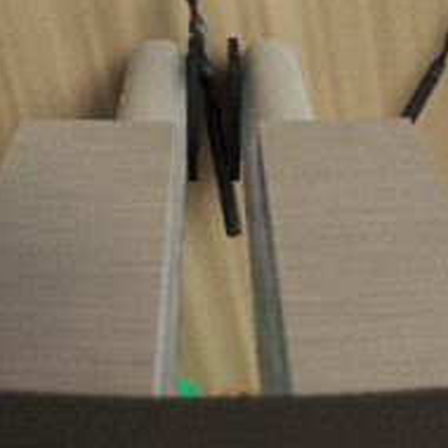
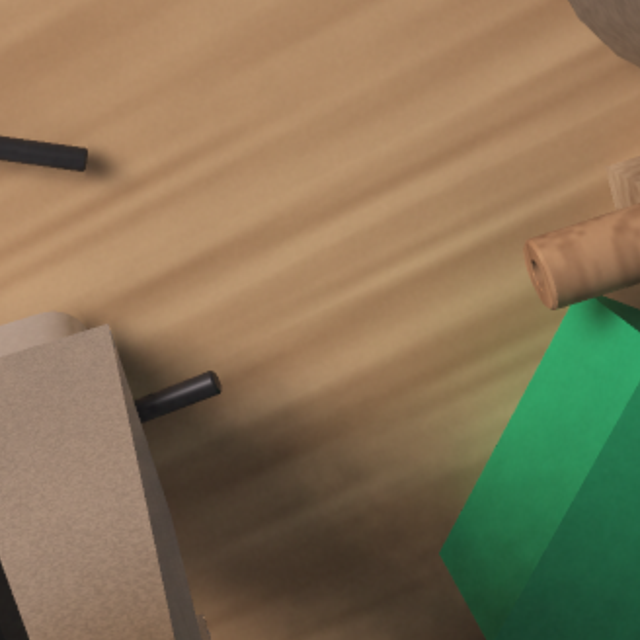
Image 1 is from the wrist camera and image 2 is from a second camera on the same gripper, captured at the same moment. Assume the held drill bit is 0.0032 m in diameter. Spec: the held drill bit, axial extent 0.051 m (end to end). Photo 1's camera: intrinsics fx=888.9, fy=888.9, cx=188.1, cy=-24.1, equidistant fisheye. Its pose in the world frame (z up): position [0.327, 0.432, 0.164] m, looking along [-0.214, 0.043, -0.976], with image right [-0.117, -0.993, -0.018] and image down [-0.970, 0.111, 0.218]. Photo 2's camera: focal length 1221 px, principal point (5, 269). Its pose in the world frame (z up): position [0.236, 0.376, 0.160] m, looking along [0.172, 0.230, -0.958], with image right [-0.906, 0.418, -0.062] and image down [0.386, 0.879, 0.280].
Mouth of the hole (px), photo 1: (239, 396)
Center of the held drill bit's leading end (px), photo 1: (234, 235)
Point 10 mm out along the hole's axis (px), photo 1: (239, 360)
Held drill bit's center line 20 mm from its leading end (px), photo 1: (216, 135)
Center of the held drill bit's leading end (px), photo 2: (217, 381)
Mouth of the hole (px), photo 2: (537, 275)
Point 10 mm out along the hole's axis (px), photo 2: (456, 301)
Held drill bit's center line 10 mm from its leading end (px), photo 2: (146, 408)
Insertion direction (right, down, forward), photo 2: [0.93, -0.32, -0.15]
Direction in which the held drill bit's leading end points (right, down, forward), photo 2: [0.85, -0.38, -0.36]
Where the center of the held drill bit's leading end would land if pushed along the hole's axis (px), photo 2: (539, 278)
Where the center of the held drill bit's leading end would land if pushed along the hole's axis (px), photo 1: (238, 397)
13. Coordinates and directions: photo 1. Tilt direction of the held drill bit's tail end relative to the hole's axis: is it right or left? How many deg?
8° left
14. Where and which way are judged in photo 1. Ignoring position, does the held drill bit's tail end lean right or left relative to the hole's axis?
Left
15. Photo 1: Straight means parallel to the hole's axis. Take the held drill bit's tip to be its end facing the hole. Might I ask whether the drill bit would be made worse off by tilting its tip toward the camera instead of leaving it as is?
Yes
